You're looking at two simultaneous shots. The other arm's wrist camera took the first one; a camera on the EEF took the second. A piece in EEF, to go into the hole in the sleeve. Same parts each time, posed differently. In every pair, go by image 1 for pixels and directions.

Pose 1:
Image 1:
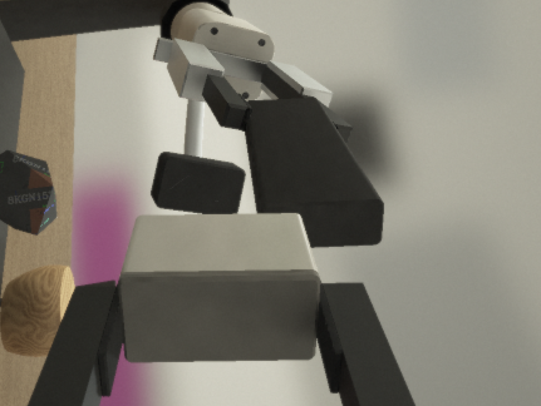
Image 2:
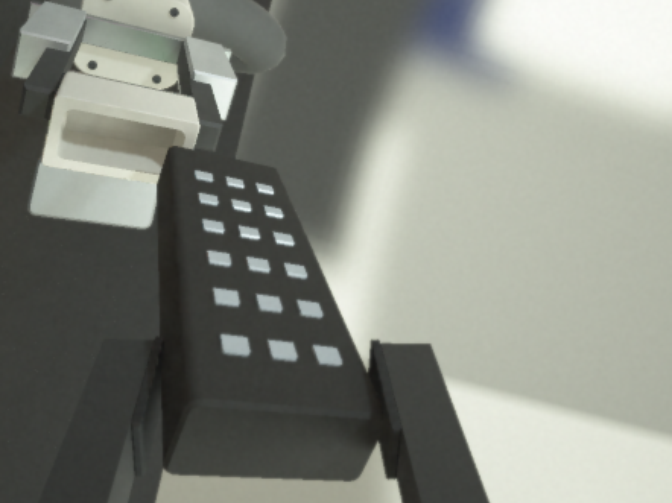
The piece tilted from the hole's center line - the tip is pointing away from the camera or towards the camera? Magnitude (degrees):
0°

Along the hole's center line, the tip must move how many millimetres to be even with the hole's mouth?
9.1 mm

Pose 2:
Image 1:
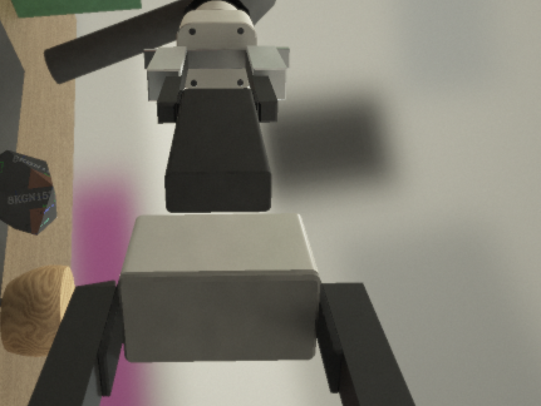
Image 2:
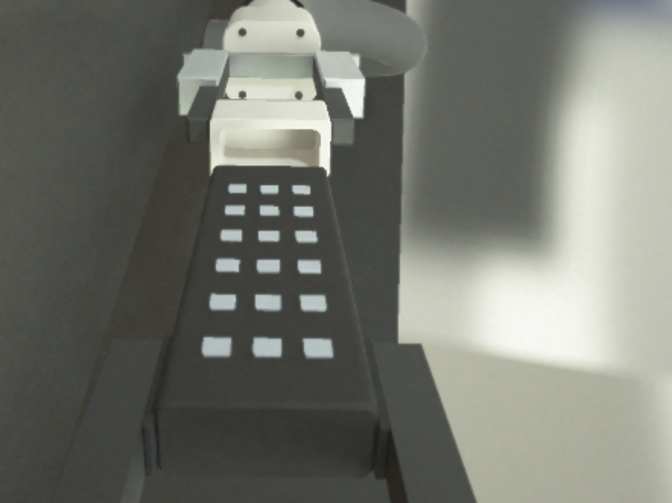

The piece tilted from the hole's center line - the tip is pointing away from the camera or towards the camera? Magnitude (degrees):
0°

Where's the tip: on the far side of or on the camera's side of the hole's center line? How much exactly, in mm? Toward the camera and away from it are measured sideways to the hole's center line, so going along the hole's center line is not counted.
0.0 mm

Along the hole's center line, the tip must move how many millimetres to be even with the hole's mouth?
29.4 mm

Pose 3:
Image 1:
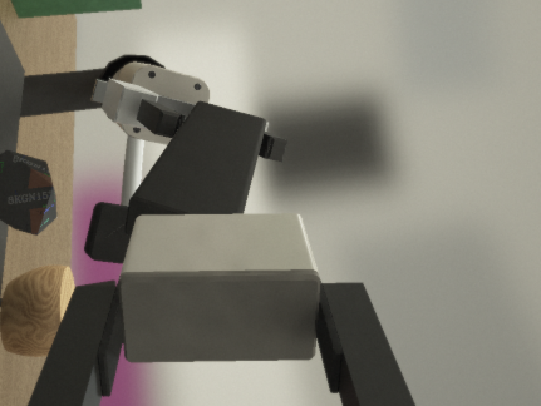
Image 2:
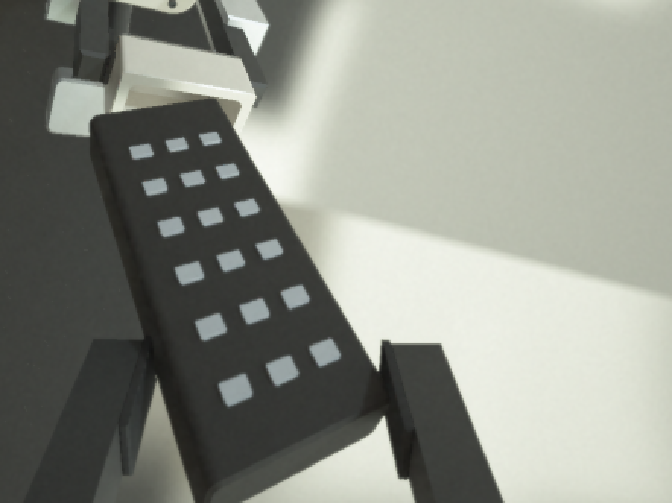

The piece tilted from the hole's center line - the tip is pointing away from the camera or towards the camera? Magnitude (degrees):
Away, 1°

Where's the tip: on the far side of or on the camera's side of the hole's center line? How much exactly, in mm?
Far side, 8.0 mm

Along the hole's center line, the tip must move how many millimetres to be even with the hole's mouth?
17.8 mm

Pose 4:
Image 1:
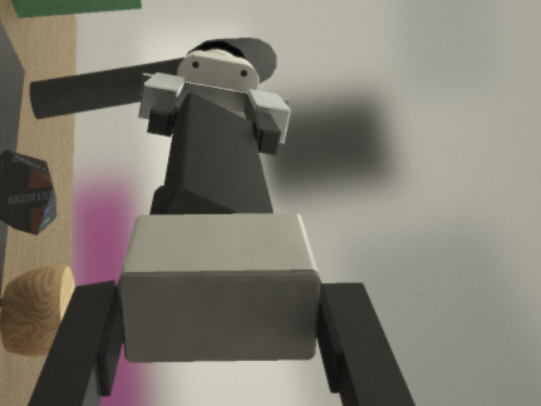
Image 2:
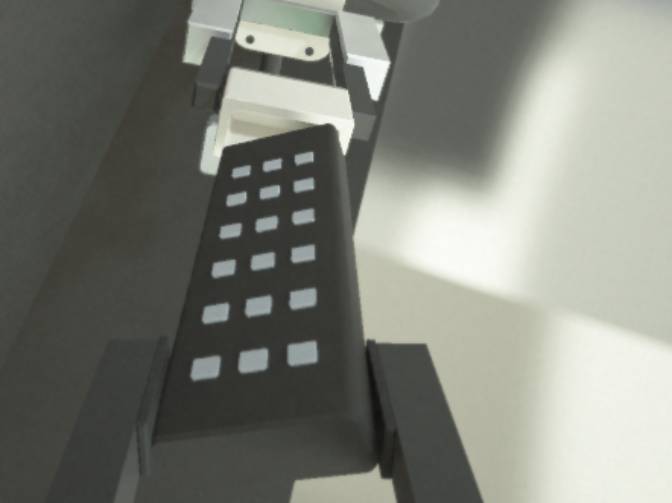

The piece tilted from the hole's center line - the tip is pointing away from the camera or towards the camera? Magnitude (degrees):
0°

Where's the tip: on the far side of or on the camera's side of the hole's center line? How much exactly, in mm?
Far side, 3.8 mm

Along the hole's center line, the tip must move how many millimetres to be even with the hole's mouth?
14.5 mm

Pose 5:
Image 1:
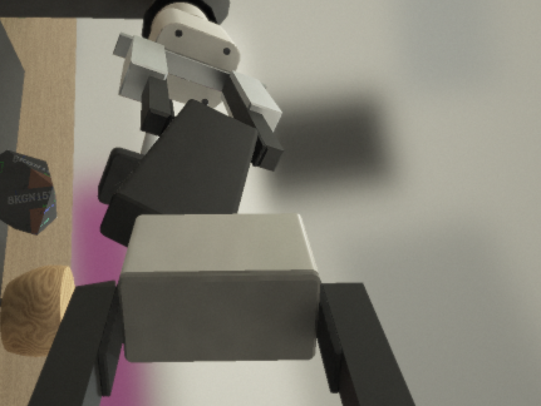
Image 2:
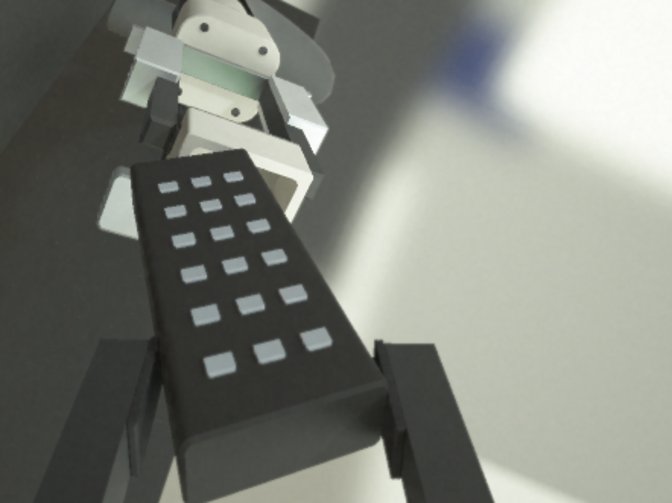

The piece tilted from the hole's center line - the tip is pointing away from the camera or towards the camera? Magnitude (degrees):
Towards, 1°

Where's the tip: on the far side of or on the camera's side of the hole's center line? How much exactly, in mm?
Far side, 1.5 mm

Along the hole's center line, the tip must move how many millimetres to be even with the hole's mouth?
4.4 mm

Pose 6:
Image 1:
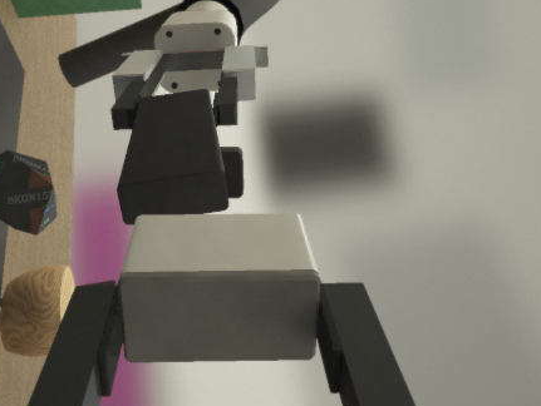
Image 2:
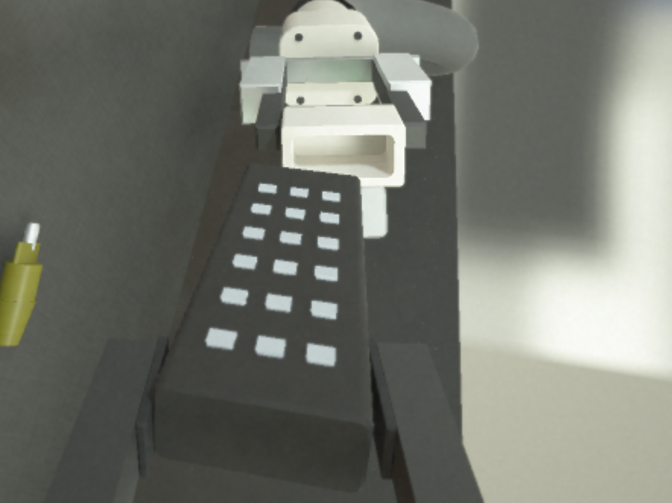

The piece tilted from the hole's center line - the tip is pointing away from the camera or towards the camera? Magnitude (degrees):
Towards, 1°

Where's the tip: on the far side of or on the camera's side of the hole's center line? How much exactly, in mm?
Far side, 1.7 mm

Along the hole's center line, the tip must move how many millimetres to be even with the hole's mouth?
27.1 mm
